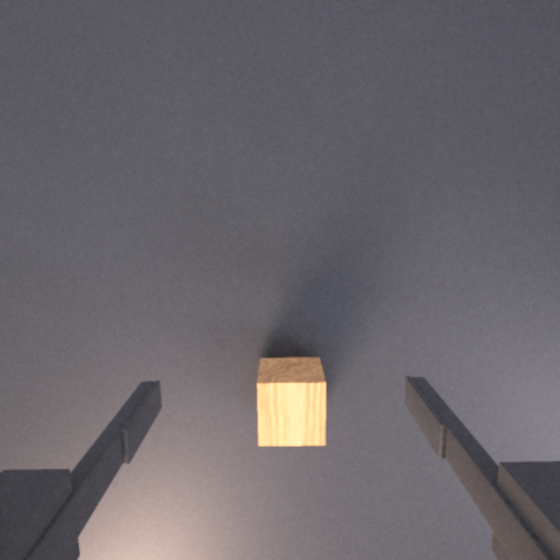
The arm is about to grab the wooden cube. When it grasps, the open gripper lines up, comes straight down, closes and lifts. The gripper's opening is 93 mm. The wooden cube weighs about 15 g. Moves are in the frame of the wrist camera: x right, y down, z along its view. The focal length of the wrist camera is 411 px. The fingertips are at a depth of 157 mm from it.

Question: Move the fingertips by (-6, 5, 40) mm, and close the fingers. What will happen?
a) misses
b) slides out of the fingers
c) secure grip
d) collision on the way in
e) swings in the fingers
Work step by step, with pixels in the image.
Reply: Open fingertips: (172, 381) and (365, 377)
Their height above the table: 7 mm
Way in: clear.
The fingers overlap it by 22 mm from their tips.
Width at the pads: 29 mm
Once gripped, the pads press on it head-on.
Weight: about 15 g
Center of mass: (290, 399), 6 mm horizontally from the middle of where it's gripped
The pads can hold that.
Answer: c

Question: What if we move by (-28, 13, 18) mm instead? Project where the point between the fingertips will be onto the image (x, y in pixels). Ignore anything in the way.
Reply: (216, 410)

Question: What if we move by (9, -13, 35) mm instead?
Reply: (300, 343)
